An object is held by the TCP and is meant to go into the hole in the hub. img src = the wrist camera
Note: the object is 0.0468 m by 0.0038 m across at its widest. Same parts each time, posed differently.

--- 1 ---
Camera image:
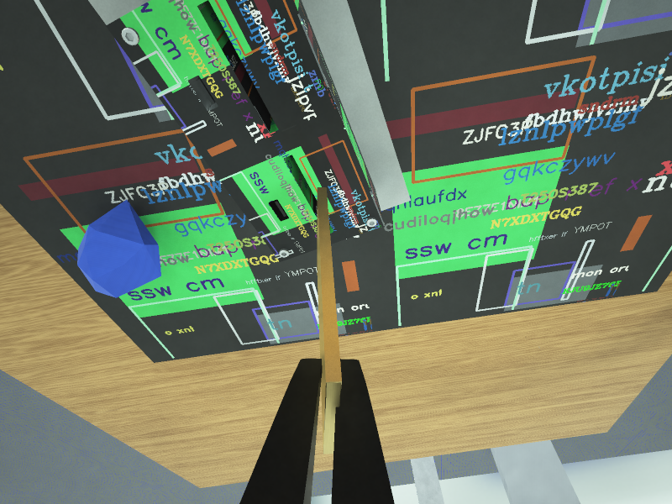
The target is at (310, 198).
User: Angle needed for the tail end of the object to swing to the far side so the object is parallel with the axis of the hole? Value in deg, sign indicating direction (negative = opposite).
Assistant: 0
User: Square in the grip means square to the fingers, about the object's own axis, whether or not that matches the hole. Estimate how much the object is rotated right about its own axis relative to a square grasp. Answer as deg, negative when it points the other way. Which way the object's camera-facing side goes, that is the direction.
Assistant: 3
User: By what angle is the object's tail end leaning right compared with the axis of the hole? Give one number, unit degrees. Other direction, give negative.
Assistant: 0
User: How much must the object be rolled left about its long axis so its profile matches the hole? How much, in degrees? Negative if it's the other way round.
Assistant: 24
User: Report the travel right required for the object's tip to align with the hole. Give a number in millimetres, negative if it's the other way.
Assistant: -4.3
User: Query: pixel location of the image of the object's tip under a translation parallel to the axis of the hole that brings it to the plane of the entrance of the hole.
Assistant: (320, 210)

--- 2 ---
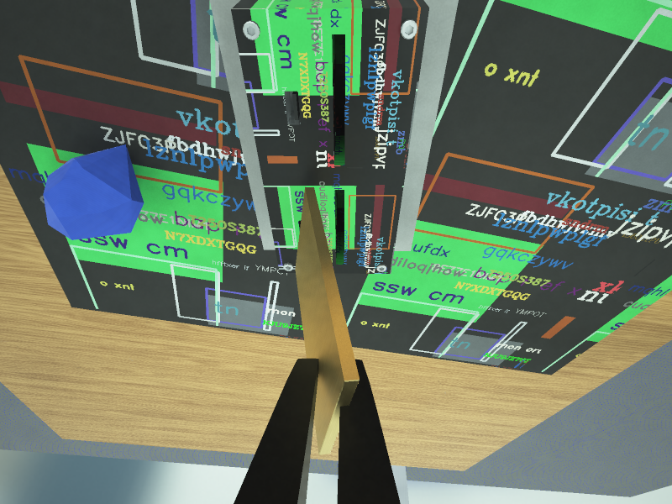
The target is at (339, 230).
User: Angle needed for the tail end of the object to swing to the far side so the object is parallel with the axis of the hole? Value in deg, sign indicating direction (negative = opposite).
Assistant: 3
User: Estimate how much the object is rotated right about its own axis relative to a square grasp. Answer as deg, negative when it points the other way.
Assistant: 10
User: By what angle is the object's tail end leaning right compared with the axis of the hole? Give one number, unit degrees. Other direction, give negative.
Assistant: 11
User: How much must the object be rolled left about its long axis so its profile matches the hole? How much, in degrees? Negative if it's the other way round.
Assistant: 10
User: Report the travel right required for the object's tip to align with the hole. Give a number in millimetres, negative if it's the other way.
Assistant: 16.6
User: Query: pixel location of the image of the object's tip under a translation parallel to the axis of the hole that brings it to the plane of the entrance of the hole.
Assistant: (305, 219)

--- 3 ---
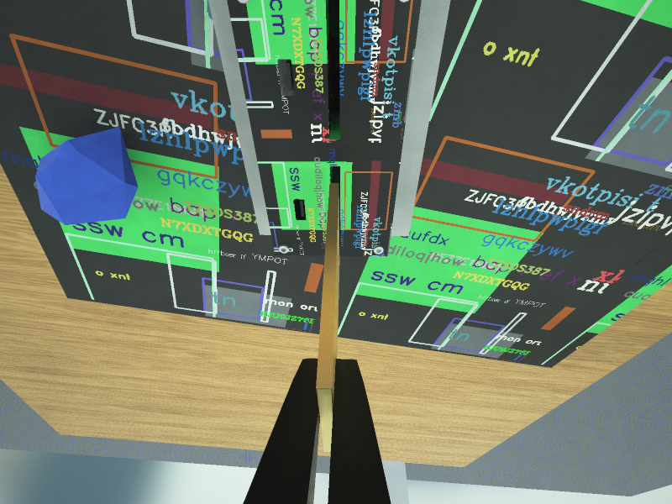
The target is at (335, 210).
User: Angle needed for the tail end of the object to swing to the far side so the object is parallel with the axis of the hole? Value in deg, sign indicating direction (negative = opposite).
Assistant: 0
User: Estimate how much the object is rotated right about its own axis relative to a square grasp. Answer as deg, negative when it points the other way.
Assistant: 0
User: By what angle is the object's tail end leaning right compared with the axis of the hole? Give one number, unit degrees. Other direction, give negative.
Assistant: 0
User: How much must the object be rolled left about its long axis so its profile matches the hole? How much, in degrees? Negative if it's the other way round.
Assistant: 0
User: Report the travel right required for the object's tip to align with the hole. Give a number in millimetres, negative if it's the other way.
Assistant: 0.0
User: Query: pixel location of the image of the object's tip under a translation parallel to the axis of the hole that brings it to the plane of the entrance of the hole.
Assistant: (335, 210)

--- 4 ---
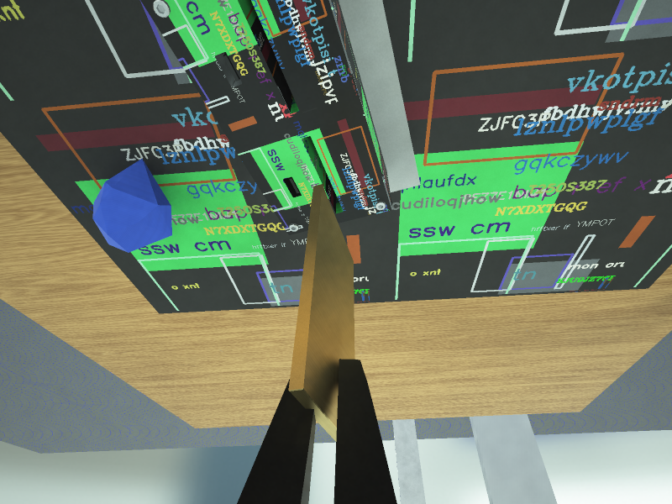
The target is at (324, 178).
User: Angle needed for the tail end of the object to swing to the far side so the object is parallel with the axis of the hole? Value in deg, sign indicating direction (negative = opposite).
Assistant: 4
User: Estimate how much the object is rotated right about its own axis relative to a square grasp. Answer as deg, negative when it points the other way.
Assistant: -17
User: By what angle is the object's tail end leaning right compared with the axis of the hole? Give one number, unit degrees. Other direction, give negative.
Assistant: -2
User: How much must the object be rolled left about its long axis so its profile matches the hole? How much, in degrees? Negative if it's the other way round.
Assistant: 1
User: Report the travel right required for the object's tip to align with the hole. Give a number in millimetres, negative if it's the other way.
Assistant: -5.5
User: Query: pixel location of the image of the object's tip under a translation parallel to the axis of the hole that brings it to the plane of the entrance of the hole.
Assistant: (335, 187)

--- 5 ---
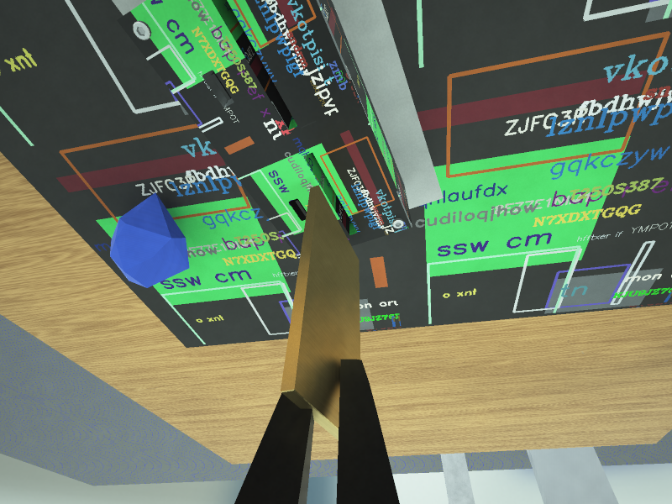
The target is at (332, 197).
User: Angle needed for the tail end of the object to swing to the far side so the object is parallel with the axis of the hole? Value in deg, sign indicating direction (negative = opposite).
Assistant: 0
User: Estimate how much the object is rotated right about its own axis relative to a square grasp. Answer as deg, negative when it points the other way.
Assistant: -22
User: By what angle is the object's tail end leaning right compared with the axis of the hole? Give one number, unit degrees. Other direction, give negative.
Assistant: 0
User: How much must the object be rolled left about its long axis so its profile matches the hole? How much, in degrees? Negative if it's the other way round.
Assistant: 2
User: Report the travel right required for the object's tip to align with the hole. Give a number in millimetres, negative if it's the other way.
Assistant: -2.3
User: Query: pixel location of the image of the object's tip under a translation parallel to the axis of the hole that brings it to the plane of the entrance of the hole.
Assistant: (337, 214)

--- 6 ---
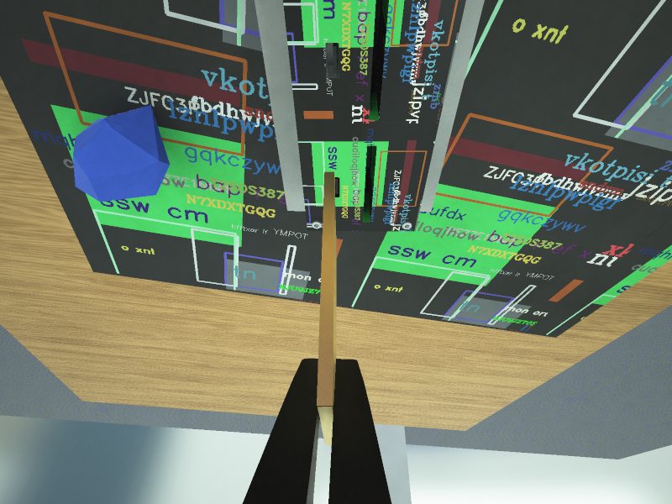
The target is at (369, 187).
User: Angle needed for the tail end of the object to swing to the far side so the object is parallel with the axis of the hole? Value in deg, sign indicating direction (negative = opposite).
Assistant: -3
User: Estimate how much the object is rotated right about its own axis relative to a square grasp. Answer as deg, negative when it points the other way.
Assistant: 0
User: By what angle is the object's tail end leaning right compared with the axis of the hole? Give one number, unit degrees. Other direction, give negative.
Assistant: 1
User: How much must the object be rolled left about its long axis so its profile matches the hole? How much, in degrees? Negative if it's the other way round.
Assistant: 0
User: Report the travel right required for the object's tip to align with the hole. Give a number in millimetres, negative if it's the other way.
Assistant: 17.5
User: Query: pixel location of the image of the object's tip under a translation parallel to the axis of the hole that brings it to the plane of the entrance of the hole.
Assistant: (333, 175)
